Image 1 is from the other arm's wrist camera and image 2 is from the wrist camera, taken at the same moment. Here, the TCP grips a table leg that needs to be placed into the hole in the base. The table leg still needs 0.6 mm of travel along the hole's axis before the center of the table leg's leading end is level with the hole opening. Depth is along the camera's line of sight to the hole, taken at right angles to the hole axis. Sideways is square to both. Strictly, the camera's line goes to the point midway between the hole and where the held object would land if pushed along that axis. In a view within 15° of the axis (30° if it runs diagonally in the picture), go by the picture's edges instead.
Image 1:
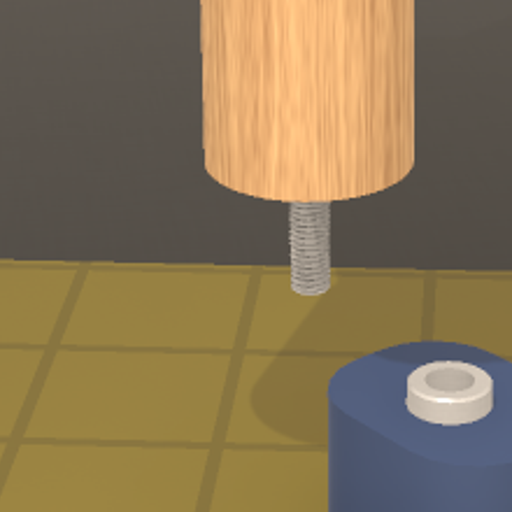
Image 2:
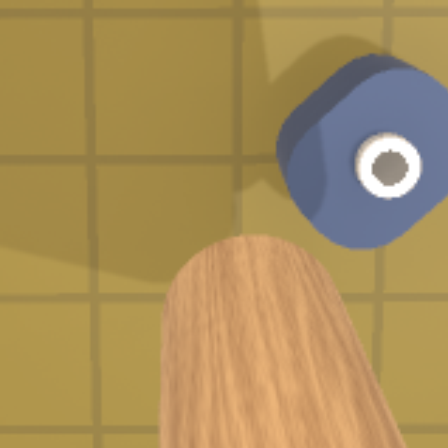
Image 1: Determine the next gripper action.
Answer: Shift the table leg 19.9 mm right and 27.8 mm towards the camera. Then push it straight in.
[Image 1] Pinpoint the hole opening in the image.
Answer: (449,379)
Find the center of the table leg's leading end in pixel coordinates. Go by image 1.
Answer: (310,286)
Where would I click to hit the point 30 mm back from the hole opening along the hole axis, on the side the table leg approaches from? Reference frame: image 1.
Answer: (453,177)
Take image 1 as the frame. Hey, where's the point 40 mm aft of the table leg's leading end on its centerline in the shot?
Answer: (308,32)
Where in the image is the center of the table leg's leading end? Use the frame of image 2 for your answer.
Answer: (243,278)
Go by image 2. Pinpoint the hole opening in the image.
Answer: (390,168)
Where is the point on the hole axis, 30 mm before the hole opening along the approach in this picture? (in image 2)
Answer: (431,214)
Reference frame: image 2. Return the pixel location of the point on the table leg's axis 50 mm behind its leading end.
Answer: (269,407)
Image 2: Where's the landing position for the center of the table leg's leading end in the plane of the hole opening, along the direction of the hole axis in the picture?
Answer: (243,277)
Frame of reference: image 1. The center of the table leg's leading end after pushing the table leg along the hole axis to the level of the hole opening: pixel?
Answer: (310,290)
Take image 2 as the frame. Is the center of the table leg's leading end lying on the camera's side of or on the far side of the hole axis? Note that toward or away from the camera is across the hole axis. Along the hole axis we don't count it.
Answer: Far side
